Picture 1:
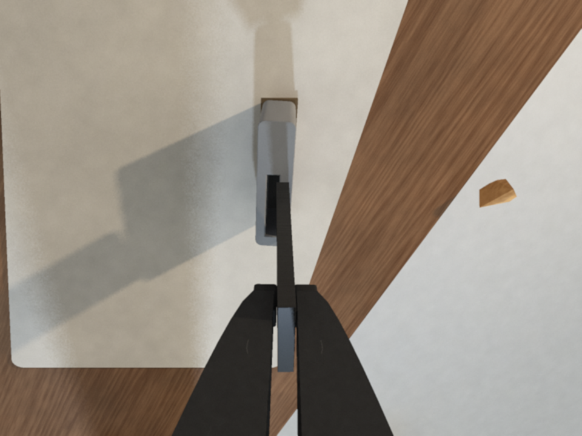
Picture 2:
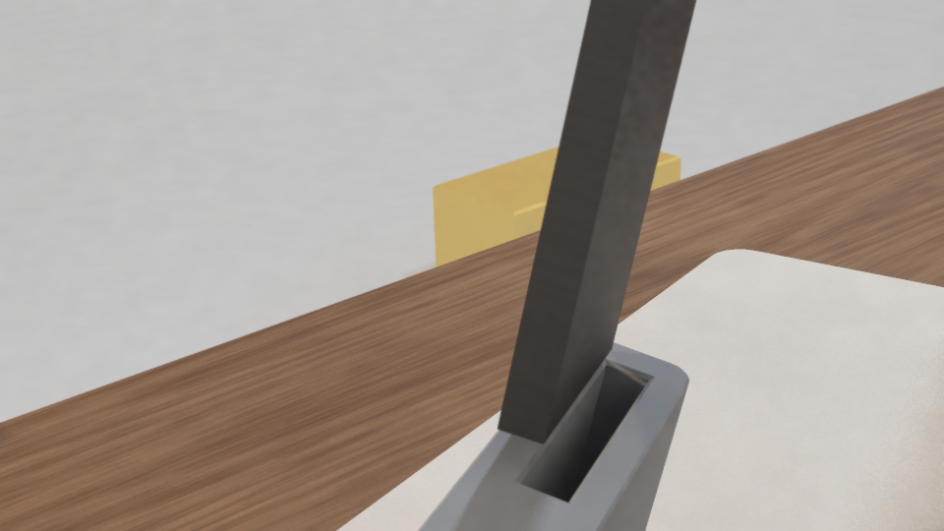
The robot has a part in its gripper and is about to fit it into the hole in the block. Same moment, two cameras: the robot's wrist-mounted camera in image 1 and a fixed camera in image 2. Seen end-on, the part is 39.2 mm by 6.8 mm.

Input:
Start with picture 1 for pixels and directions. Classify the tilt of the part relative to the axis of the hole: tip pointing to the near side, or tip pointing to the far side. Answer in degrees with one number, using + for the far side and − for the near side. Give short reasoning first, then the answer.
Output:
If it were straight, the part would be seen about 28° from end-on
It's seen about 34° from end-on
Its back end leans 34 - 28 = 6° to the far side, so its tip points to the near side
Answer: -6
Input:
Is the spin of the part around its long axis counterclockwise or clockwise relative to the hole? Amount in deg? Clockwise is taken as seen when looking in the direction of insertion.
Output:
counterclockwise, 2 degrees
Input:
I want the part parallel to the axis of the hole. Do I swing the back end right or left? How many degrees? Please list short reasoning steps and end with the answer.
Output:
Tip at [282, 212]
50 mm back along its center line: [284, 272]
If it were straight, that would be at [280, 263]
The difference has a component of 4.4 px right
At about 2.15 px/mm, that's 4.4 / 2.15 = 2.0 mm
Its back end leans asin(2.0 / 50) = 2° that way, so its tip points left
Answer: left, 2 degrees
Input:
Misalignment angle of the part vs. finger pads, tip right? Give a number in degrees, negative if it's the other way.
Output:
-2
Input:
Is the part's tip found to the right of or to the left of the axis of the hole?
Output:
right
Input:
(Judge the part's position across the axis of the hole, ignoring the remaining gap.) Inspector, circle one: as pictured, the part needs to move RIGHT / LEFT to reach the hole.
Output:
Left
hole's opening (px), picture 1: [272, 207]
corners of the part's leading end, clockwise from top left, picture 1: [276, 182], [289, 182], [287, 239], [276, 239]
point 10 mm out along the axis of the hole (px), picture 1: [271, 215]
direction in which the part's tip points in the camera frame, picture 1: [-0.03, -0.58, 0.82]
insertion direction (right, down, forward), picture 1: [0.00, -0.49, 0.87]
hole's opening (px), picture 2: [589, 425]
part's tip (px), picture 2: [558, 387]
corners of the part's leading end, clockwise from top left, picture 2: [571, 337], [611, 350], [543, 445], [496, 429]
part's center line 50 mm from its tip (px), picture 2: [634, 58]
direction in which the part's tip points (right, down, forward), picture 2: [-0.19, 0.92, 0.35]
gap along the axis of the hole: 3.7 mm
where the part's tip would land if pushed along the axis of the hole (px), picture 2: [553, 408]
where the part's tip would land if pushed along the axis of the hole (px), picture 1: [282, 208]
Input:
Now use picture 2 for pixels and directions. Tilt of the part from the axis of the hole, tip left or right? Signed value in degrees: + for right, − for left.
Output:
+1
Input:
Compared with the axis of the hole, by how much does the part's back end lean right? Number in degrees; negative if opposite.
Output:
-1
